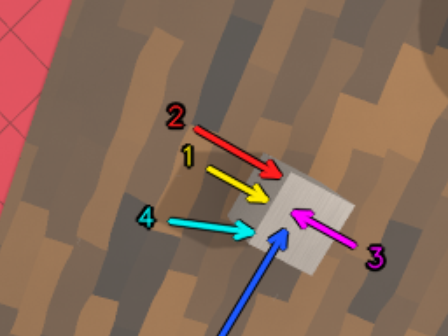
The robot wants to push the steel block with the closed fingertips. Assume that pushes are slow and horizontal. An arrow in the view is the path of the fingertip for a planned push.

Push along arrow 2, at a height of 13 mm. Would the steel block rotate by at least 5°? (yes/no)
yes
